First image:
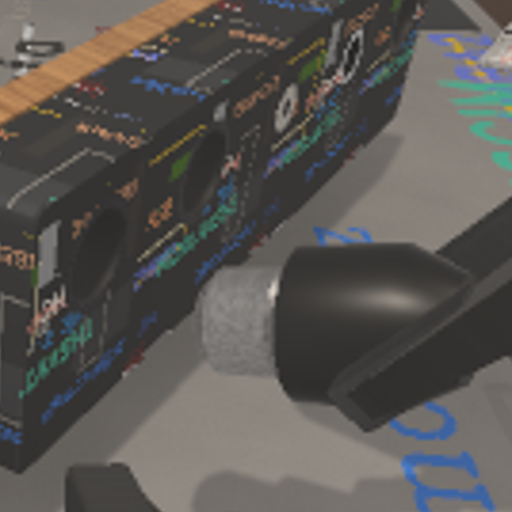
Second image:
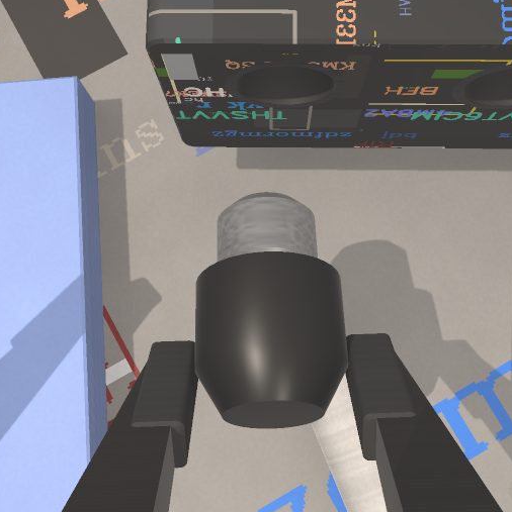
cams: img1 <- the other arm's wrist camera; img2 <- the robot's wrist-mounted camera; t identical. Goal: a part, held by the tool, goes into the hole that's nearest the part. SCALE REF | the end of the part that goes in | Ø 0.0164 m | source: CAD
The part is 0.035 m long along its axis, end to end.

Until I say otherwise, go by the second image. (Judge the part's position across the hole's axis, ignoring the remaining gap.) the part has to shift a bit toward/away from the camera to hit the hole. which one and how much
toward, 3 mm
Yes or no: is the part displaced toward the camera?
No
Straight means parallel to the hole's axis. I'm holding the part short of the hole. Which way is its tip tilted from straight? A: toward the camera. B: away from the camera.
B
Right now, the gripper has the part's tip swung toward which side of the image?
Left
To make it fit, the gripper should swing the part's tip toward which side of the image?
Right
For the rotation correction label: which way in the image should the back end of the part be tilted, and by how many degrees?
Left, 2.6°
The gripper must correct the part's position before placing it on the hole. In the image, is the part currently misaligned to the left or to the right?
To the left
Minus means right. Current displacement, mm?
3 mm
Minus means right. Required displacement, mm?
-3 mm
